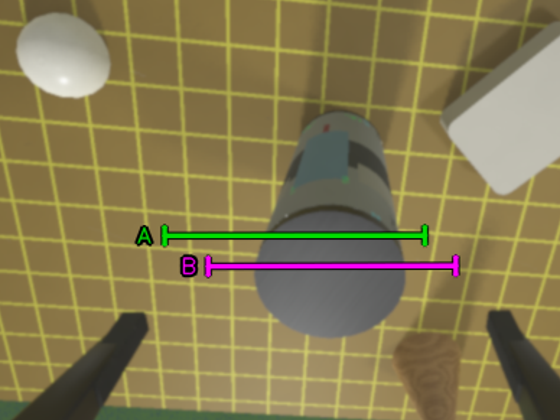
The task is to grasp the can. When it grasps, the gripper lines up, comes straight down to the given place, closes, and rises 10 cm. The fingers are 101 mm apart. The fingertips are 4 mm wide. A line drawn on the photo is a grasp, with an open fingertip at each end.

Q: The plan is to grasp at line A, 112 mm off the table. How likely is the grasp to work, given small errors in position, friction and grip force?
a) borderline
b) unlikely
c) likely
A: c
